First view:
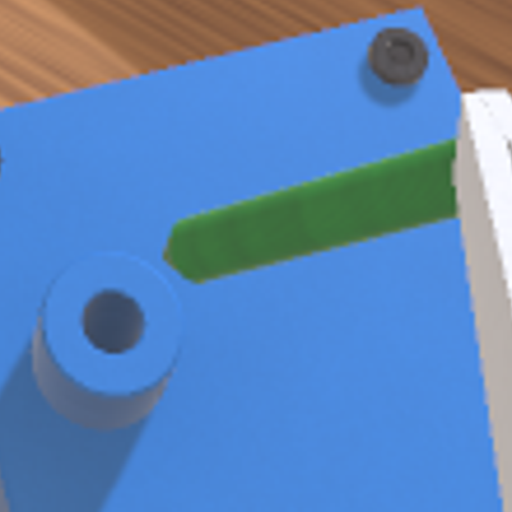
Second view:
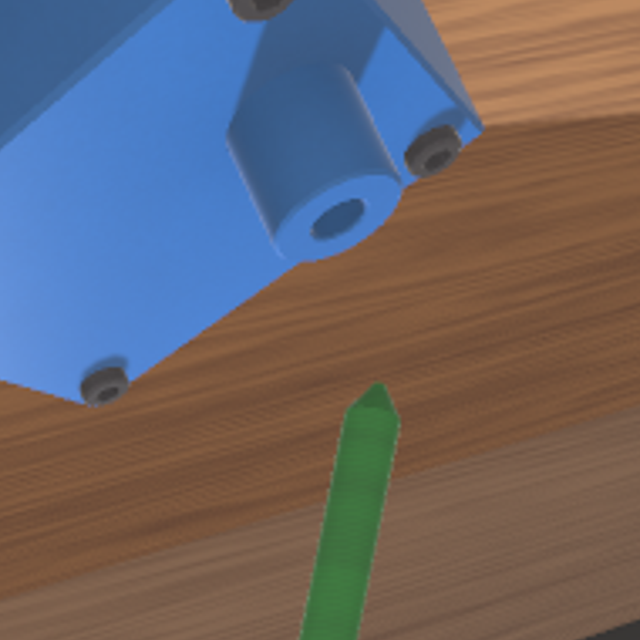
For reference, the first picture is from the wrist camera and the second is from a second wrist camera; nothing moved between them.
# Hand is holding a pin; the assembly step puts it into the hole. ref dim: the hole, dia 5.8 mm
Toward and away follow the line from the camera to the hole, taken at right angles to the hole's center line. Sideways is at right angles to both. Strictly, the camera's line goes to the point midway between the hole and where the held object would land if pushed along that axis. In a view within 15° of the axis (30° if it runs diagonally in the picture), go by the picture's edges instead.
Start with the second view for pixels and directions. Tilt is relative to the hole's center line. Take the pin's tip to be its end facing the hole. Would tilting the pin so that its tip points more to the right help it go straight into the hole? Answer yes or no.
no
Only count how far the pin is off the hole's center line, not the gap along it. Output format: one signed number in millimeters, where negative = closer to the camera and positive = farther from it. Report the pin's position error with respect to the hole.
0.9
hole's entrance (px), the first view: [112, 322]
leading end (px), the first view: [167, 257]
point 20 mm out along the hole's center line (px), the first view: [135, 255]
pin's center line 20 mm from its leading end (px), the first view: [334, 211]
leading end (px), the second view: [379, 384]
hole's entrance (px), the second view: [339, 220]
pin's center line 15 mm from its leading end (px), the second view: [349, 532]
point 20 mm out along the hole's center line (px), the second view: [423, 396]
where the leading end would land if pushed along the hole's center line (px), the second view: [312, 240]
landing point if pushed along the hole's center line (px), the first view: [145, 312]
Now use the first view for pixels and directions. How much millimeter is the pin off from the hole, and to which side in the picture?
2.6 mm to the right
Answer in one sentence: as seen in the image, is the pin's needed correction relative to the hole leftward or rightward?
Its needed correction is leftward.
